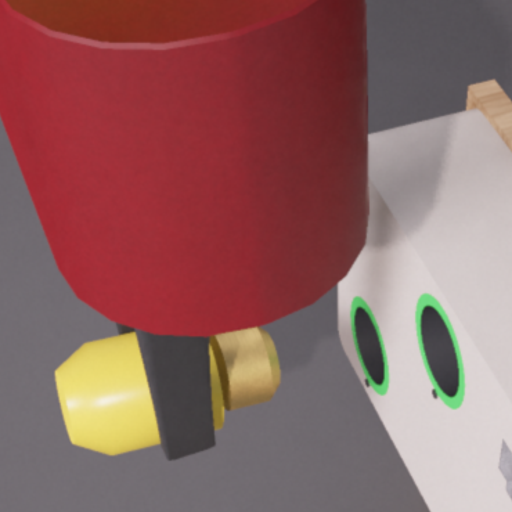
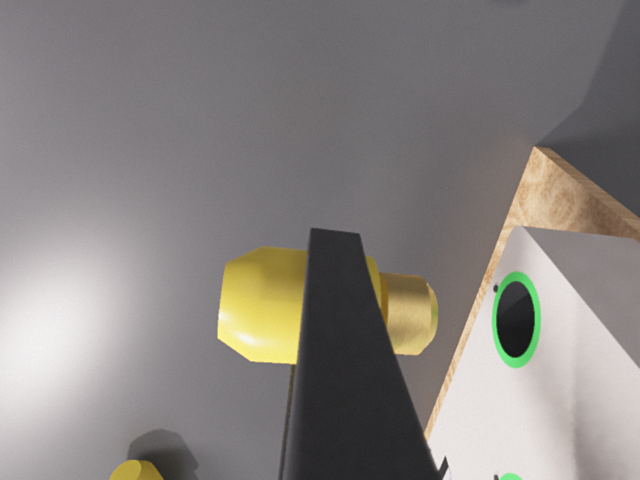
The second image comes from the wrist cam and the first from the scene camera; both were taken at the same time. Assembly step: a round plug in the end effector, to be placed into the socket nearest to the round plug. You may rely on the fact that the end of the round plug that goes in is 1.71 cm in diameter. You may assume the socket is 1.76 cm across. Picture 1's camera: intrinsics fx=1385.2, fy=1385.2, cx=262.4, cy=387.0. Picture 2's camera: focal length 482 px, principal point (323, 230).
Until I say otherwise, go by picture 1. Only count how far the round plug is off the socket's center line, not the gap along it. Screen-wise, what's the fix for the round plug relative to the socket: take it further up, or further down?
Take it further down on the screen.

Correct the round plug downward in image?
Yes

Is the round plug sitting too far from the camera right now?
No

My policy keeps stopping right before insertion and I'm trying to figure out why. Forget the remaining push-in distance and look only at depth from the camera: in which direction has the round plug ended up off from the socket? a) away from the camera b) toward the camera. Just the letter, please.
b

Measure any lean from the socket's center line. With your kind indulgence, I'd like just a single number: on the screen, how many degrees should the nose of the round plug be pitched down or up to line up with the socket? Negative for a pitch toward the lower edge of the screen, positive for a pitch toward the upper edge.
+2°

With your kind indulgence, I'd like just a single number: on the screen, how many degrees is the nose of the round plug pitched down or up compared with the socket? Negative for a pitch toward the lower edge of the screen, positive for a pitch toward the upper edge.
-2°
